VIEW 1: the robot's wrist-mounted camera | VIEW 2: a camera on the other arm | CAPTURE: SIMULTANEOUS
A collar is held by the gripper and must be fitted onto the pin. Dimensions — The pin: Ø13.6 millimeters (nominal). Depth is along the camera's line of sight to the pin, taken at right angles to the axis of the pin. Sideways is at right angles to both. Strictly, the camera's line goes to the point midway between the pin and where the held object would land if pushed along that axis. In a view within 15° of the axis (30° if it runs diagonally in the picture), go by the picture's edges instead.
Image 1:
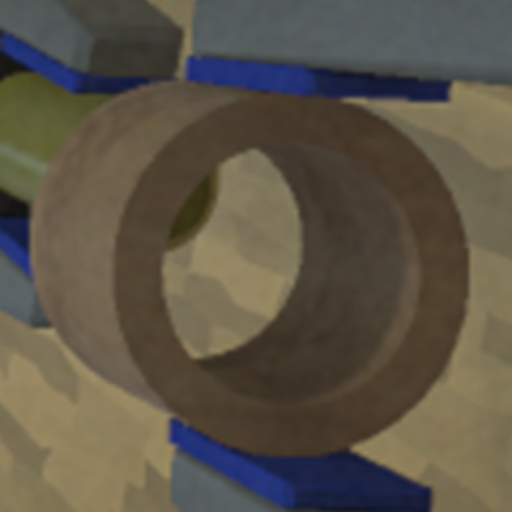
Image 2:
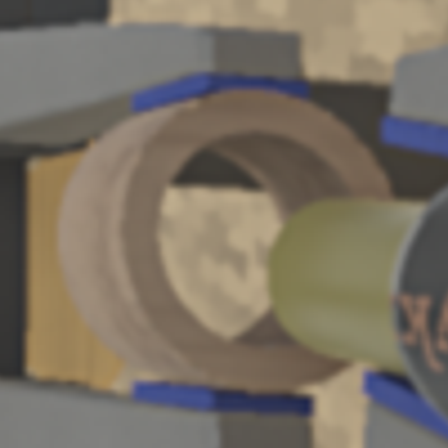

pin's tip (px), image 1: (161, 189)
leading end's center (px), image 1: (187, 241)
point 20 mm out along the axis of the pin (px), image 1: (303, 250)
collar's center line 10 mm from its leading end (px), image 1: (255, 262)
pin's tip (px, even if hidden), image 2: (330, 275)
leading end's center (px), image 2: (263, 238)
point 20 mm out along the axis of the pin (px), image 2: (229, 259)
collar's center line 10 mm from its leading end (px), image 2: (212, 242)
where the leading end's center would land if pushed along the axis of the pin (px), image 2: (307, 243)
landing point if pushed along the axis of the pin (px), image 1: (135, 216)
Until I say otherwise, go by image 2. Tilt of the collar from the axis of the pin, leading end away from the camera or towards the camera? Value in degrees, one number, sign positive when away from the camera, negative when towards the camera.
2
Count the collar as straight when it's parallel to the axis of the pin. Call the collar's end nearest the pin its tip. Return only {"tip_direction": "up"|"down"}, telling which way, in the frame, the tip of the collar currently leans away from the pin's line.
{"tip_direction": "up"}
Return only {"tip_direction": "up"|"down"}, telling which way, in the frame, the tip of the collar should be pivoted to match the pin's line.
{"tip_direction": "down"}
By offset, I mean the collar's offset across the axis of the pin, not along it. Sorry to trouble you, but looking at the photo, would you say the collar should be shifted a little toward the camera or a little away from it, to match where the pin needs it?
away
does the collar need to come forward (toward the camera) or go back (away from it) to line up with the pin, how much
back, 2 mm
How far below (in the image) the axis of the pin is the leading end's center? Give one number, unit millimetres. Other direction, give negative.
-2
